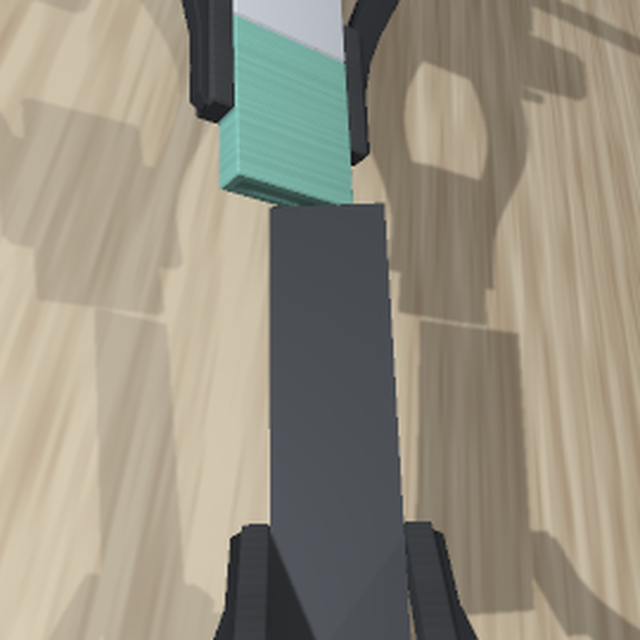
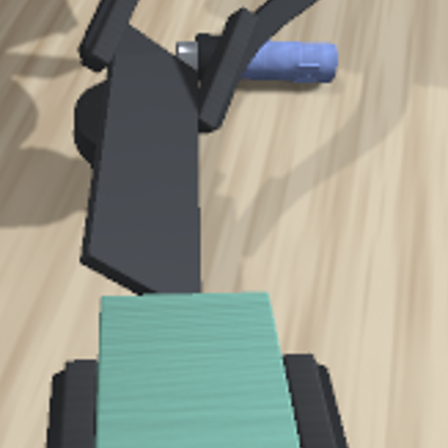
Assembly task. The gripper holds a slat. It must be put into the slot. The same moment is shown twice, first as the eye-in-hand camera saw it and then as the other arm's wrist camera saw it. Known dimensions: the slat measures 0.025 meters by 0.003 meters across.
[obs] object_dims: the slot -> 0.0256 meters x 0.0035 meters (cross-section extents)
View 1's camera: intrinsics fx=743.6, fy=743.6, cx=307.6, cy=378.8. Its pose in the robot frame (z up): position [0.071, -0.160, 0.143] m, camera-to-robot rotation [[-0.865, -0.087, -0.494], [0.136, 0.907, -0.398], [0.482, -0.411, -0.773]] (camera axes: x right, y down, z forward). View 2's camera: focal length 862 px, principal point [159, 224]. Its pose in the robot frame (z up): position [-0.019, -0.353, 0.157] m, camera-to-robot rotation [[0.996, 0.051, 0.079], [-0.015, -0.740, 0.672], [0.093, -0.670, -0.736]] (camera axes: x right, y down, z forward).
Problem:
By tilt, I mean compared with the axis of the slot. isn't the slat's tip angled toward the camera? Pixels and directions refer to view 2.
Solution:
no
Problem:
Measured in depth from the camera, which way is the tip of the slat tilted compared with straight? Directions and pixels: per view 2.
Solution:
Away from the camera
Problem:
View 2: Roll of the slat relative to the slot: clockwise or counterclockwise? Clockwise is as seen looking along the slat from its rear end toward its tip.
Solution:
counterclockwise
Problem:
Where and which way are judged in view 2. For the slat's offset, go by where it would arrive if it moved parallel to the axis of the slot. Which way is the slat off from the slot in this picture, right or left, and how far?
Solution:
Left, 7 mm
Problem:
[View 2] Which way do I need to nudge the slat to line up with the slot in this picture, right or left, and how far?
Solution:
Right, 7 mm
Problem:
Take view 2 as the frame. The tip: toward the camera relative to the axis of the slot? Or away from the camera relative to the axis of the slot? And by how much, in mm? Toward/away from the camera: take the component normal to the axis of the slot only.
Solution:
toward, 4 mm
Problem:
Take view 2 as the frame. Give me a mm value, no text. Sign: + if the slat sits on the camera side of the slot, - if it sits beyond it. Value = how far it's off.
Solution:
4
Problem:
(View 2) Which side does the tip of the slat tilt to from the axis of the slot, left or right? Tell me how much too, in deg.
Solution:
left, 3.4°
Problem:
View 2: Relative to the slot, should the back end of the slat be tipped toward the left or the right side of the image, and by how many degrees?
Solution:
Toward the left side, 3.4 degrees
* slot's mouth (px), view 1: [288, 199]
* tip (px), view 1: [326, 208]
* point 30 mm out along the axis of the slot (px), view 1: [293, 332]
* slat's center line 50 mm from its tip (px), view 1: [333, 431]
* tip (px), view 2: [142, 291]
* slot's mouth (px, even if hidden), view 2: [184, 309]
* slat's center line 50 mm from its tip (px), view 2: [151, 135]
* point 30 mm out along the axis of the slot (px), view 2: [176, 211]
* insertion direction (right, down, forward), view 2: [0.03, 0.60, -0.80]
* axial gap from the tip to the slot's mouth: 1 mm
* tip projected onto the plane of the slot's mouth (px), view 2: [142, 296]
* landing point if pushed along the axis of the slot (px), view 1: [326, 201]
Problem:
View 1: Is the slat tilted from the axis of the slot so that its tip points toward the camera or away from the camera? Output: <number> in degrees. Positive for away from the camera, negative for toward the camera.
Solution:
4.1
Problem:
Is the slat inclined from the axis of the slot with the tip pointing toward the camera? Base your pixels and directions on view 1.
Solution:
no
